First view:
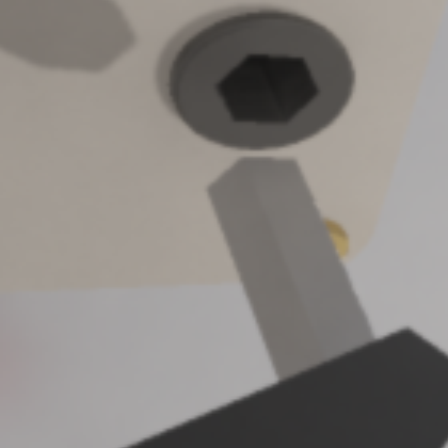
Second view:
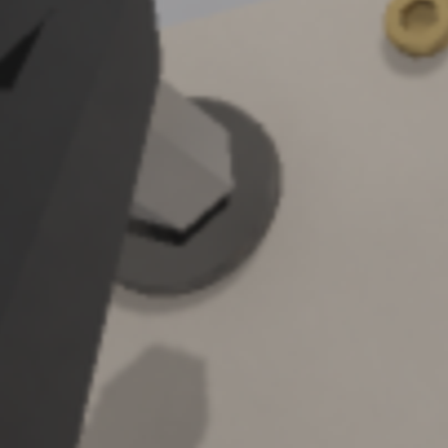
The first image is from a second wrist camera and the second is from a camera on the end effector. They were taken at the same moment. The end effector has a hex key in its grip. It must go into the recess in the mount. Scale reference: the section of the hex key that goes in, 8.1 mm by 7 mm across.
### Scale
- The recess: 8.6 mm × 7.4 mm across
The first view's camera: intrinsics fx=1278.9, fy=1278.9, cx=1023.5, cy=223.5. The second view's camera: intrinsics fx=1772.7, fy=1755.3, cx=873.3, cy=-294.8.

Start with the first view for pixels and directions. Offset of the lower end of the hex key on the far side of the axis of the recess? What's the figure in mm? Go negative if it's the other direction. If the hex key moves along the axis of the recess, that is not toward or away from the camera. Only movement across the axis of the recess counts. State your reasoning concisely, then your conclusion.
The first view: tip at [258, 186], recess at [268, 89]
The second view: tip at [180, 174], recess at [175, 190]
Let g be the gap along the axis, d the offset away from the first view's camera, and s the offset to the right in the first view
s ≈ -3.6 mm
In the first view it looks 7.5 mm out along the axis: 0.62 g + 0.79 d + 0.02 s = 7.5
In the second view it looks -1.0 mm across the axis (down is positive): -0.96 d - 0.26 s = -1.0
Solving: g = 9.6 mm, d = 2.0 mm
Answer: +2.0
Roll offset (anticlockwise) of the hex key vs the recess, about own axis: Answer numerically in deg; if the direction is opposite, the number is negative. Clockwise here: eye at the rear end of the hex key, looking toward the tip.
-1
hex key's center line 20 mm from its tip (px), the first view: [324, 345]
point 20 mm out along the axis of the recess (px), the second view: [66, 113]
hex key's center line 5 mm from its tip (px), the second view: [153, 155]
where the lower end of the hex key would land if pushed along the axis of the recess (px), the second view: [226, 208]
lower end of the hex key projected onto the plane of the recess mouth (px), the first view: [231, 118]
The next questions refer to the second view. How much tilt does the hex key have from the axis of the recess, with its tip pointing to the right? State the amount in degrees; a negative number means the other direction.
+1
